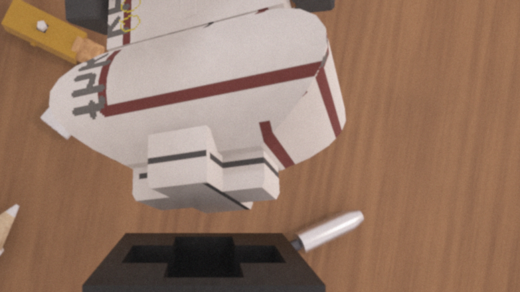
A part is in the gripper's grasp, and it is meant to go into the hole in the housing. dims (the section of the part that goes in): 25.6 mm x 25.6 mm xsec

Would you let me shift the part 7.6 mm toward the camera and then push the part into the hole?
Not yet. Swing the part's back end 21° toward the camera, pivoting on its tip. Twist it 22° counterclockwise, as seen from its back end. Then make that move, and guide it straight in.
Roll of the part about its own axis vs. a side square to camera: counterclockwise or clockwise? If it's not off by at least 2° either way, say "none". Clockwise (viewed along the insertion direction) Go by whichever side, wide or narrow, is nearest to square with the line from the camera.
Clockwise
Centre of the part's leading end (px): (206, 200)
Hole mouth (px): (203, 253)
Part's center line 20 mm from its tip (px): (204, 102)
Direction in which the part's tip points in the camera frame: [0.01, 0.97, -0.24]
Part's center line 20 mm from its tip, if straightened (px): (206, 91)
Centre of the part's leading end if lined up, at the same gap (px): (203, 206)
